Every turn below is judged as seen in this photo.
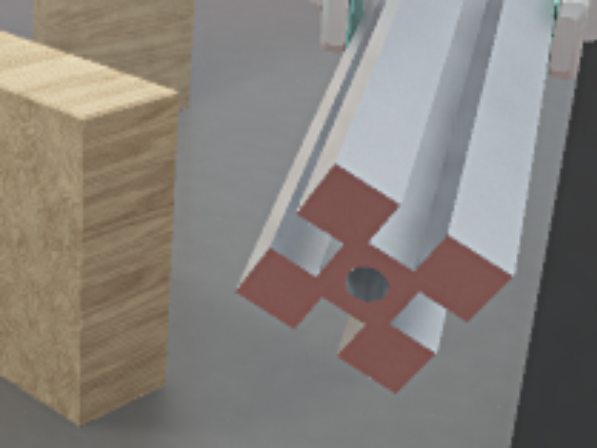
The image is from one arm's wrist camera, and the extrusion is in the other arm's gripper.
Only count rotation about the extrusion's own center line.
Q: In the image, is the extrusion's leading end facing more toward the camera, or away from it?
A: Toward
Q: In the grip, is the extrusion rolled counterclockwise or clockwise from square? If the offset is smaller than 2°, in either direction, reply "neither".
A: Clockwise
